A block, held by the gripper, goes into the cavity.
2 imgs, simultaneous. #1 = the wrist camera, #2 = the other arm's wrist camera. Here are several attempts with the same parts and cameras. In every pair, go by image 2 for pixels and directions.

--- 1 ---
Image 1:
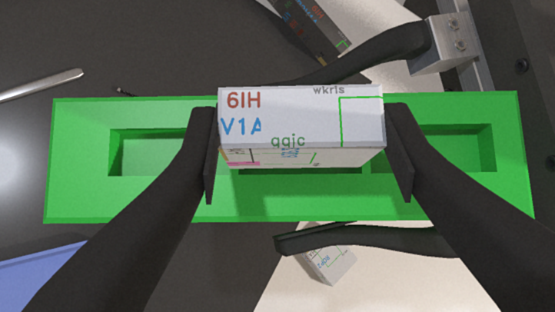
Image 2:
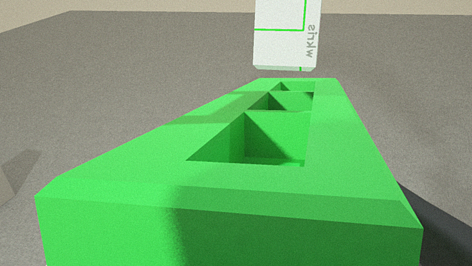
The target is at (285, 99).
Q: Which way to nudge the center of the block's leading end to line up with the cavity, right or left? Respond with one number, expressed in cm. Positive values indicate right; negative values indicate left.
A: -0.09
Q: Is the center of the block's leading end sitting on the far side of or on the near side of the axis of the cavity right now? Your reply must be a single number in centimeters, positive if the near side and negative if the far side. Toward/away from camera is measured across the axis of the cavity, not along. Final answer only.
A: -0.21
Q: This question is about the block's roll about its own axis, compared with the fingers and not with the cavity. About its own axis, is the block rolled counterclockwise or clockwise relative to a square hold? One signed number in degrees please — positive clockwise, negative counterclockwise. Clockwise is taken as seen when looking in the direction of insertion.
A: 0.0
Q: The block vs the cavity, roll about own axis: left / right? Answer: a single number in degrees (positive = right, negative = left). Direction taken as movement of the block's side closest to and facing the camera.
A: 0.0
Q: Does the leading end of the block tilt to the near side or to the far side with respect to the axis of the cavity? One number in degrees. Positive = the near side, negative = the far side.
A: 0.9
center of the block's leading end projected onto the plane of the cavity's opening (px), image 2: (288, 98)

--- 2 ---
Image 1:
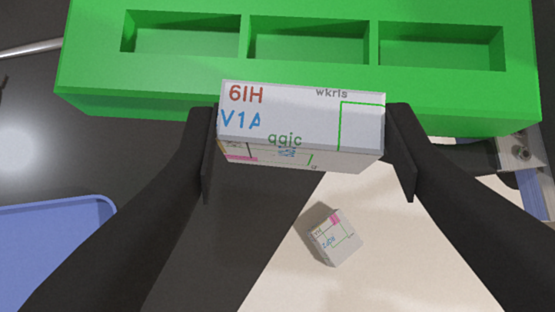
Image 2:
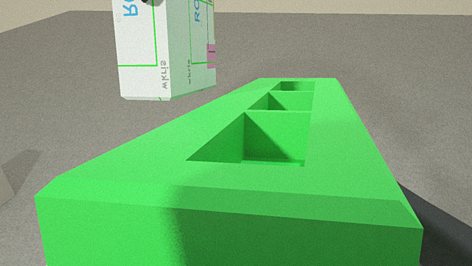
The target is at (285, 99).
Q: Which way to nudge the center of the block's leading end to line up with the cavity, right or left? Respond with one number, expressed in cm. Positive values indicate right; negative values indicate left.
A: 3.11
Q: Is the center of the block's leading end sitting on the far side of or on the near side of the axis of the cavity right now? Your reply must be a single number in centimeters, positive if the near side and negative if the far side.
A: -1.06
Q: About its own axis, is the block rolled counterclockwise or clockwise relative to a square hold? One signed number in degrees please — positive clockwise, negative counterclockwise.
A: 6.5
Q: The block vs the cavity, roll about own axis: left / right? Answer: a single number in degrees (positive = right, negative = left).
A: -1.9
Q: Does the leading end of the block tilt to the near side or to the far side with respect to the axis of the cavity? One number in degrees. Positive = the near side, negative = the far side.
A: 0.4
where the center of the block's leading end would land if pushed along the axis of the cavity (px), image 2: (175, 96)

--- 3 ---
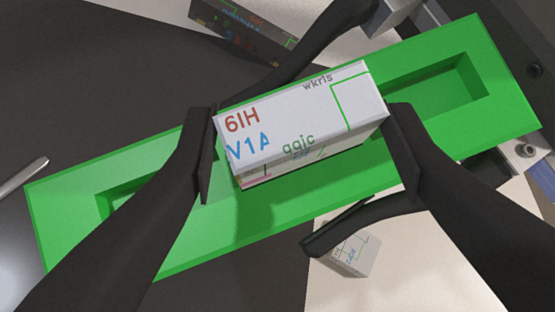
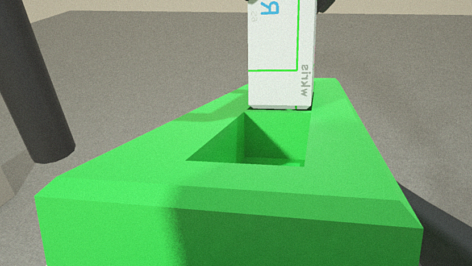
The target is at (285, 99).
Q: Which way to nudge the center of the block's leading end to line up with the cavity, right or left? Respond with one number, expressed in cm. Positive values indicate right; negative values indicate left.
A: -0.01
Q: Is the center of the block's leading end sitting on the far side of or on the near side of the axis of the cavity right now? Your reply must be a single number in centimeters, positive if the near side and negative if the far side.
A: 0.01
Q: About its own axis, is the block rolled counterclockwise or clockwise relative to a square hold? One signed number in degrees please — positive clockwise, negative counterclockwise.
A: -20.5
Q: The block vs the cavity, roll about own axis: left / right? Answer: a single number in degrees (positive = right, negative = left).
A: 0.0
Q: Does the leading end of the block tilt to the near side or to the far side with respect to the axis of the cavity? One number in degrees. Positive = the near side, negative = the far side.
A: -0.1
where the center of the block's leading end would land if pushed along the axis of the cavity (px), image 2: (286, 99)

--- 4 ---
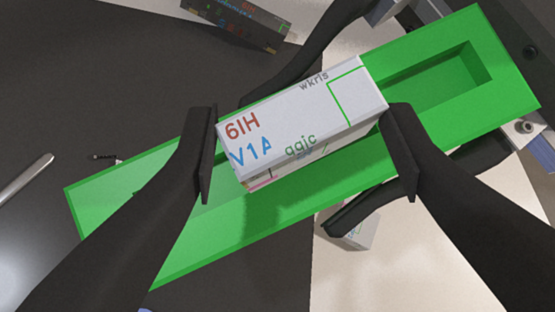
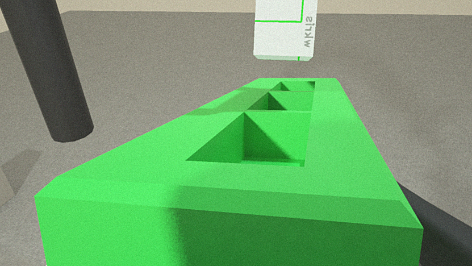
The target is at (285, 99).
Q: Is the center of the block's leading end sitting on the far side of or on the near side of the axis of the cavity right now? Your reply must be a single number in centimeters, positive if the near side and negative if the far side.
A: -0.73
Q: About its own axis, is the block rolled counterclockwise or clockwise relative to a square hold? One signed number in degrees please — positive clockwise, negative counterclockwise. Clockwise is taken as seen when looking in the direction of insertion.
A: -25.8
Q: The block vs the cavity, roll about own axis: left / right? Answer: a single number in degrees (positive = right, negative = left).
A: 2.0
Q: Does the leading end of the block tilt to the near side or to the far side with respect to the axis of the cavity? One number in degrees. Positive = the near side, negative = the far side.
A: 1.7
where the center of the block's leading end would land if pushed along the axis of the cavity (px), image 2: (285, 96)
